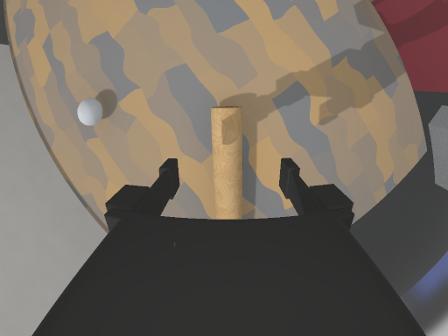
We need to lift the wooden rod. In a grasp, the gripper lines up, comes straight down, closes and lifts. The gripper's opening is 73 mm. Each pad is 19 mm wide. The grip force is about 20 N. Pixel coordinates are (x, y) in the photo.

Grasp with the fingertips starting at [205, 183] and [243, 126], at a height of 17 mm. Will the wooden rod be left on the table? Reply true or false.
true
